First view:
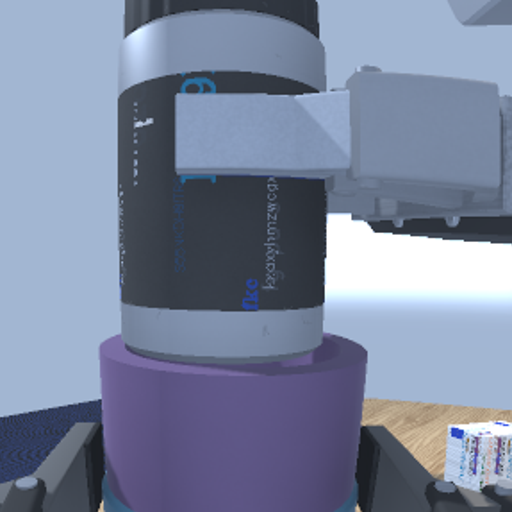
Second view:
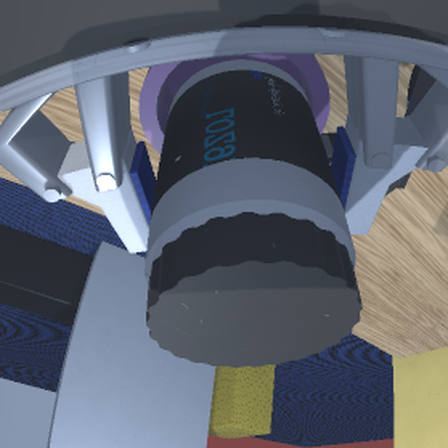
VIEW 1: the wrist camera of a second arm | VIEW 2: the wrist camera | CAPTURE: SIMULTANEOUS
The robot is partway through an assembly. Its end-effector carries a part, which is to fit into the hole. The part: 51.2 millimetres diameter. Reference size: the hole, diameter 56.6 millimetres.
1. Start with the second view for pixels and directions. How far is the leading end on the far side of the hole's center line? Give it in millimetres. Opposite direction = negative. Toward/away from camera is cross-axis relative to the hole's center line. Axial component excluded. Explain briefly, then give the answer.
The second view: leading end at (239, 117), hole at (234, 111)
The first view: leading end at (222, 343), hole at (233, 342)
Let g be the gap along the axis, d the offset away from the second view's camera, and s the offset to the right in the second view
s ≈ 1.6 mm
In the second view it looks 2.8 mm out along the axis: 0.49 g + 0.87 d - 0.01 s = 2.8
In the first view it looks -0.2 mm out along the axis: 0.98 g - 0.02 d - 0.19 s = -0.2
Solving: g = 0.2 mm, d = 3.1 mm
Final answer: 3.1
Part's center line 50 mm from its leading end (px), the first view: (222, 147)
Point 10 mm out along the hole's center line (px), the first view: (234, 304)
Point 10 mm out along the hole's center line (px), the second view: (235, 124)
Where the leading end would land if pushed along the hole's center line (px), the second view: (239, 117)
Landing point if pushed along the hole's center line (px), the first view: (222, 343)
